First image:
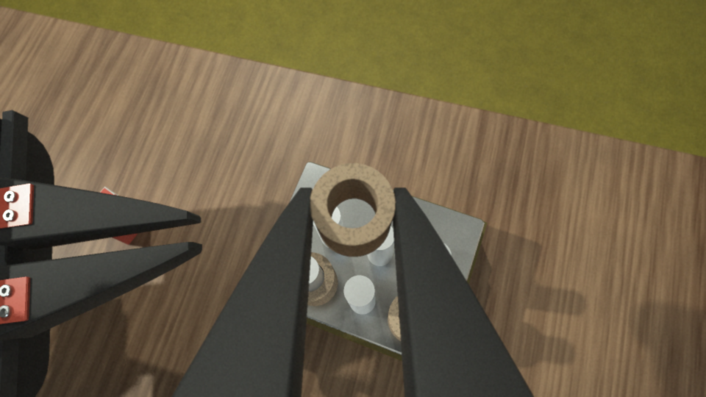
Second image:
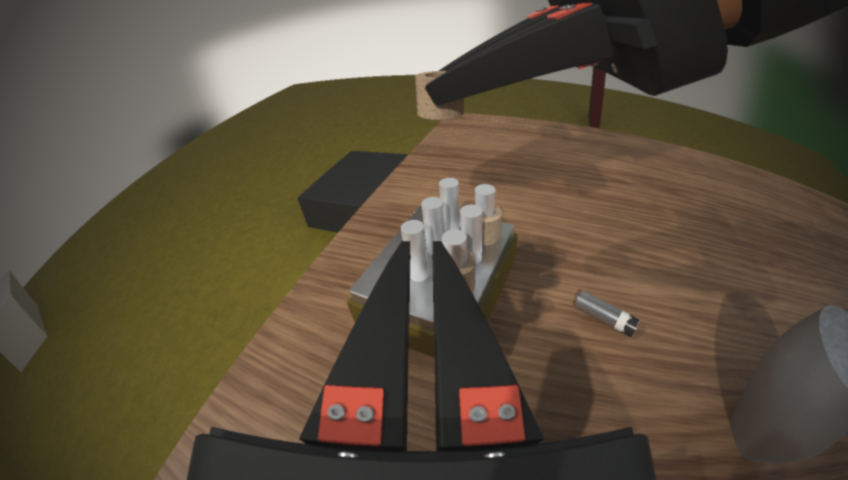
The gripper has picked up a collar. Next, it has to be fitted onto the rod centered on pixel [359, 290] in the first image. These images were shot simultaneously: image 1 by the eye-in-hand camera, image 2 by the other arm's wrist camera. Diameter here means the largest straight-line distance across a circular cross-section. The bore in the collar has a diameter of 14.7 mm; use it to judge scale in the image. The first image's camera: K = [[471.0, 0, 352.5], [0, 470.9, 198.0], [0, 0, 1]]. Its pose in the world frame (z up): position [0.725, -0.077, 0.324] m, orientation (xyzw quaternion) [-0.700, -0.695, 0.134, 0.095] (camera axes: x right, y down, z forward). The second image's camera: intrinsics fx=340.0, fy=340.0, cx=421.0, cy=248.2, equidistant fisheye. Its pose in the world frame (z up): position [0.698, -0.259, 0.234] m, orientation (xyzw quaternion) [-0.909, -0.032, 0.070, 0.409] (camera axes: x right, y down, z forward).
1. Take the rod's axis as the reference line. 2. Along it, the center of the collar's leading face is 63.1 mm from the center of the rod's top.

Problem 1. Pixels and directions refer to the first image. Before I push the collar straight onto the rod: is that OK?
Not yet. Swing the collar's upper end 2° up in the image, pivoting on its bottom. Shift the collar 1 mm left and 14 mm down in the image. Then push it straight on.
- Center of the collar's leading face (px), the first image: [353, 220]
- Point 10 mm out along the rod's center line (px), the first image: [358, 287]
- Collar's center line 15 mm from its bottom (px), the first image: [352, 208]
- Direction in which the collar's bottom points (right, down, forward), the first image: [0.02, 0.28, 0.96]
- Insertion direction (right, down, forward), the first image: [0.06, 0.32, 0.95]
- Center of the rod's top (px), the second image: [471, 210]
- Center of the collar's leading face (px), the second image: [440, 113]
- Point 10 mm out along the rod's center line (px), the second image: [471, 197]
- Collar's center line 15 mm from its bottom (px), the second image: [439, 86]
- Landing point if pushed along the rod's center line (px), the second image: [448, 210]
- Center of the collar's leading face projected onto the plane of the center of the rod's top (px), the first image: [361, 258]
